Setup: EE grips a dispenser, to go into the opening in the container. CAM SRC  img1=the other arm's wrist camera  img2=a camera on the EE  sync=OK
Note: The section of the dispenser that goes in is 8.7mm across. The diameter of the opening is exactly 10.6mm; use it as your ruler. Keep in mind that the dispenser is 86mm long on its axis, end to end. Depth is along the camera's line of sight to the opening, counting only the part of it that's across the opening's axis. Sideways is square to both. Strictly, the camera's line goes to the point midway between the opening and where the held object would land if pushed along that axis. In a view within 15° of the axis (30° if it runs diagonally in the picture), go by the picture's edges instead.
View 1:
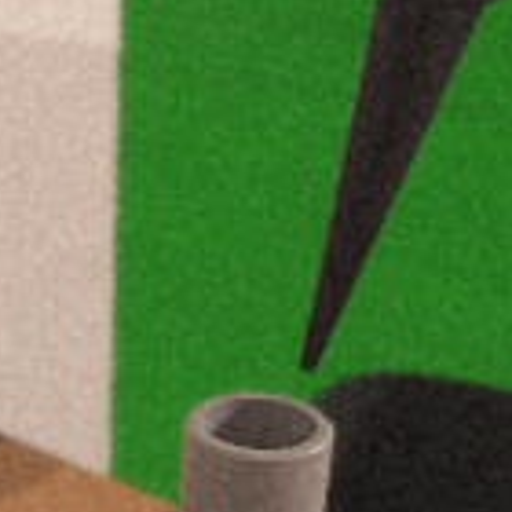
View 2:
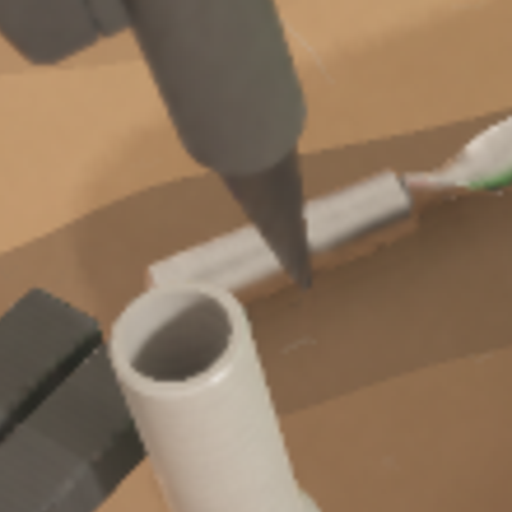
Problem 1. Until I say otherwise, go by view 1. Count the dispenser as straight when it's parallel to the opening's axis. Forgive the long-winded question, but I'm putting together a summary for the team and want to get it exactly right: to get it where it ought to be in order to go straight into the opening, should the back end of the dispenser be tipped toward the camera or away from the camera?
Away
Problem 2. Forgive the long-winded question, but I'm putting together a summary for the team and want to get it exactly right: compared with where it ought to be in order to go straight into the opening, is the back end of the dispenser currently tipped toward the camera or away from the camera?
Toward
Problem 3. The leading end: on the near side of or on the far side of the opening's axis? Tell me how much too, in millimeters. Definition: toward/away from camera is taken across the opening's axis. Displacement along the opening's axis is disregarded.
12.6 mm to the far side
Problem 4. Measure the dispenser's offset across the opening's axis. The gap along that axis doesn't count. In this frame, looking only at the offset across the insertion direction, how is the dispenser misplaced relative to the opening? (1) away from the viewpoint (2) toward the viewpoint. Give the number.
1
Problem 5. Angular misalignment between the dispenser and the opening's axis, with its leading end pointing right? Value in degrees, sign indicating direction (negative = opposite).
-10
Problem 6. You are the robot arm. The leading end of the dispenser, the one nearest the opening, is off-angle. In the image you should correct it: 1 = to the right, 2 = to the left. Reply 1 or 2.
1
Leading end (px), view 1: [307, 367]
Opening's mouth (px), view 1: [259, 422]
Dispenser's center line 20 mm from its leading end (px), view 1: [368, 183]
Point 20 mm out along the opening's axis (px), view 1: [278, 210]
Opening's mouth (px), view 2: [177, 335]
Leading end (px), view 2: [303, 282]
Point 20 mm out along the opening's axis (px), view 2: [136, 215]
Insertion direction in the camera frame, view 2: [0.03, 0.66, 0.75]
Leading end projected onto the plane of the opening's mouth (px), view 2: [304, 284]
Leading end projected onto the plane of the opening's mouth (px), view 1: [306, 370]
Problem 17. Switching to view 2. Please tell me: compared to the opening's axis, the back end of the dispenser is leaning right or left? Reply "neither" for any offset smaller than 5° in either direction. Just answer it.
neither
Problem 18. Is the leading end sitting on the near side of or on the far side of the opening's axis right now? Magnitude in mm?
1.2 mm to the far side
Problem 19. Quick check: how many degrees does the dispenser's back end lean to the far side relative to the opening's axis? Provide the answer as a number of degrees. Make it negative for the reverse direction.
-12
